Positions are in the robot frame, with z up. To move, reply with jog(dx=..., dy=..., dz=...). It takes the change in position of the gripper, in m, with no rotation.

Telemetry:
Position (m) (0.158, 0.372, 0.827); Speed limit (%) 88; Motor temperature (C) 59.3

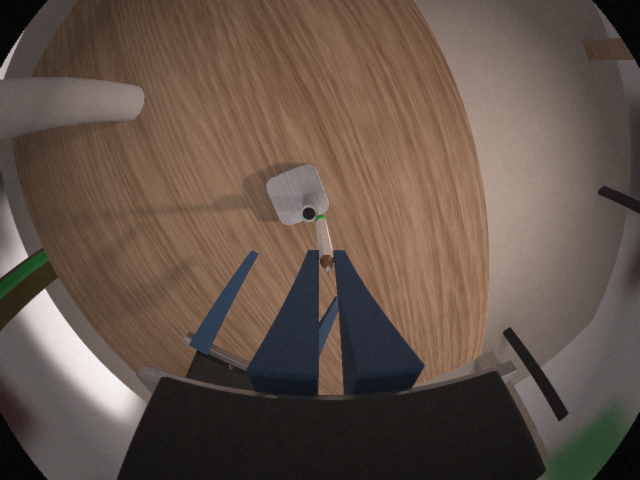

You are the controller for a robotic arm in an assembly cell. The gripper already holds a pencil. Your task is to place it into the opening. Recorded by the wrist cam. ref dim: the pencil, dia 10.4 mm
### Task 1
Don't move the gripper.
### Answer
jog(dx=0.000, dy=0.000, dz=0.000)
